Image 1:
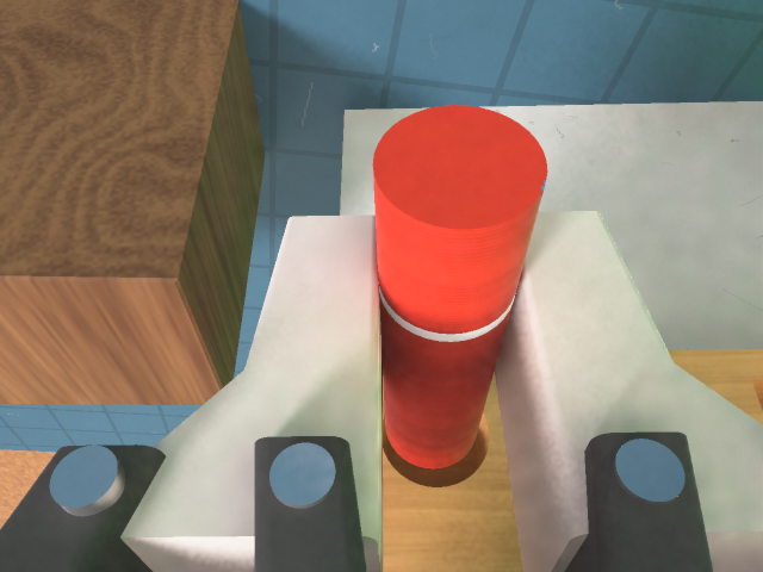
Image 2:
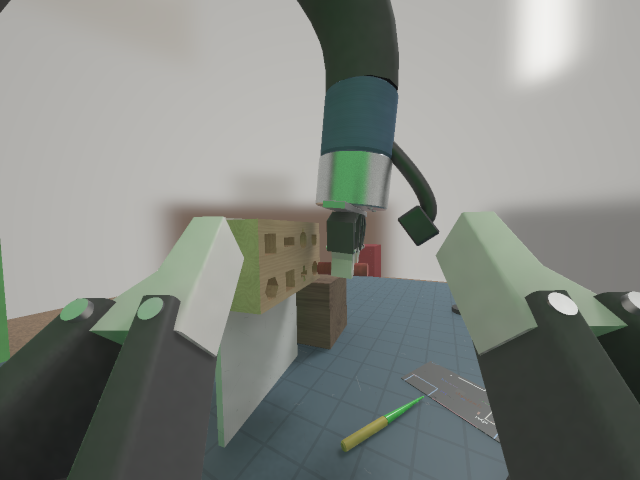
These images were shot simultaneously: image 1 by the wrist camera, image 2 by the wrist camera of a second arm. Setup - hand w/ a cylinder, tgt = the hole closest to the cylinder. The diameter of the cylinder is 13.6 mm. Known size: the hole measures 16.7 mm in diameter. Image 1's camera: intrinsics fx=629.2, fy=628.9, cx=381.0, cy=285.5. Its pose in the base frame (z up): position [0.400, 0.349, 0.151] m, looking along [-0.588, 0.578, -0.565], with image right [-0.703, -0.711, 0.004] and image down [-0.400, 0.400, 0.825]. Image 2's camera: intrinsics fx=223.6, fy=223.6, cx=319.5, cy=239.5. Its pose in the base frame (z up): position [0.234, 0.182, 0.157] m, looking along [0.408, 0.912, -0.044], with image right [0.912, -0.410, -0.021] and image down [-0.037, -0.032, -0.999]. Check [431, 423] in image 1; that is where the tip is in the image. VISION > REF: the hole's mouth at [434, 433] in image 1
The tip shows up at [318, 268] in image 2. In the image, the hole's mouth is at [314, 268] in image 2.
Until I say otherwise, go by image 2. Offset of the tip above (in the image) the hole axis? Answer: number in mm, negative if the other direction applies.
0.5
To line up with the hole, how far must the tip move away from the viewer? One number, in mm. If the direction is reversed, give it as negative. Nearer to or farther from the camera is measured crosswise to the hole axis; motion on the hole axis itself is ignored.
-0.7
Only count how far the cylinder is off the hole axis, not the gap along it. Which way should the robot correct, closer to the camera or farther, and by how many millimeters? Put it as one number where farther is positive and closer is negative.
-0.7 mm
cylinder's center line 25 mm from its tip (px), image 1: [440, 339]
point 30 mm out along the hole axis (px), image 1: [447, 335]
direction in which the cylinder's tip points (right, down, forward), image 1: [0.02, 0.57, 0.82]
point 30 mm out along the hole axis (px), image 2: [341, 269]
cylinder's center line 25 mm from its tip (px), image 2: [341, 268]
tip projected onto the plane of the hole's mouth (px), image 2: [314, 267]
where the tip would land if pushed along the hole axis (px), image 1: [429, 435]
